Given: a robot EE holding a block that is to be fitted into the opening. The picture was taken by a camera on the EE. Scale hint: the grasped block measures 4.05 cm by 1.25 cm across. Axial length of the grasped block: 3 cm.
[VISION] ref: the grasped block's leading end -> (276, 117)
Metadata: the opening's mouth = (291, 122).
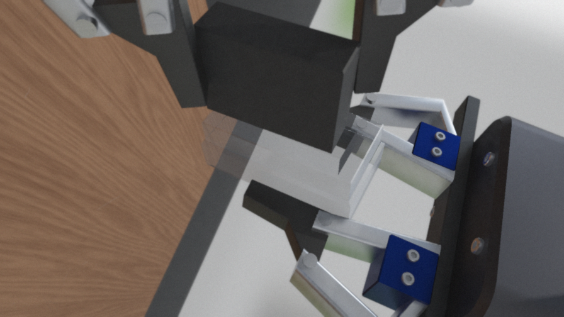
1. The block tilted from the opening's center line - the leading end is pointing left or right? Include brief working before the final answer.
Leading end at (276, 117)
20 mm back along its center line: (275, 65)
If it were straight, that would be at (272, 63)
The difference has a component of 2.8 px right
At about 3.81 px/mm, that's 2.8 / 3.81 = 0.7 mm
Its back end leans asin(0.7 / 20) = 2° that way, so its leading end points left
=> Left

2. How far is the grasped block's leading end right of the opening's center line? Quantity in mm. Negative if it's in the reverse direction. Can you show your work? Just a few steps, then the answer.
Leading end at (276, 117), opening at (291, 122)
Gap along the axis ≈ 12.7 mm
Pushed straight in, it lands at (277, 144)
Its miss has a component of 14.4 px left
Scale that way ≈ 3.02 px/mm
Offset = 14.4 / 3.02 = 4.8 mm
=> -4.8

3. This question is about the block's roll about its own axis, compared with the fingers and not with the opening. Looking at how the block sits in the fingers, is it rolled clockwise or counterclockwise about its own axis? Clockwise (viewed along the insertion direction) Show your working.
Across its leading end, its midline runs from (219, 97) to (337, 138)
Square in the fingers, that would run from (210, 120) to (341, 114)
So it's rolled about 29° clockwise
=> Clockwise

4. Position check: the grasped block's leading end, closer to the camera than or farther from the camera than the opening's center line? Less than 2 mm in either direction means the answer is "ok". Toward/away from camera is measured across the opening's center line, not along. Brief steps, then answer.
Leading end at (276, 117), opening at (291, 122)
Gap along the axis ≈ 12.7 mm
Pushed straight in, it lands at (277, 144)
Its miss has a component of 21.1 px closer to the camera
Scale that way ≈ 2.24 px/mm
Offset = 21.1 / 2.24 = 9.4 mm
=> Closer

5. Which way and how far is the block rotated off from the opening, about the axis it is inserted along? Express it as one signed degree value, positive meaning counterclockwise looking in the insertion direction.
+4°

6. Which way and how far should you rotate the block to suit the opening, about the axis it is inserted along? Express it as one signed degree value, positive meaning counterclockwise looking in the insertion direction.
-4°
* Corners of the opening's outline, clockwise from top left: (249, 91), (357, 130), (339, 159), (228, 115)
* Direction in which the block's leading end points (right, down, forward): [0.00, 0.60, 0.80]
